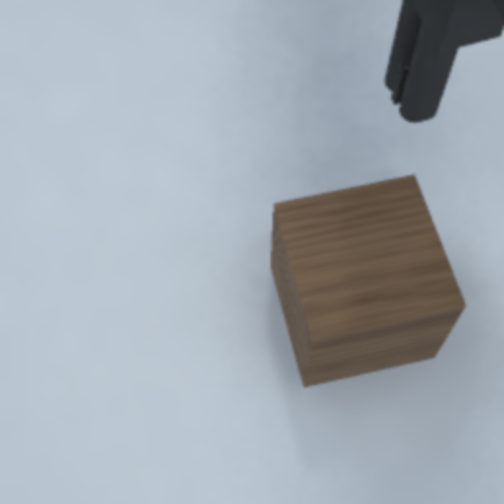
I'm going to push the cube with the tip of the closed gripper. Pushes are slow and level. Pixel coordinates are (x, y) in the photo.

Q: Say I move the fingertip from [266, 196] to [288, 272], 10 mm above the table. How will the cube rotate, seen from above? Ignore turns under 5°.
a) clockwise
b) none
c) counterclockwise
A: c

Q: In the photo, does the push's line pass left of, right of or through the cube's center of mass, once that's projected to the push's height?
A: Left of it

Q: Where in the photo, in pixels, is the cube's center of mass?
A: [357, 284]
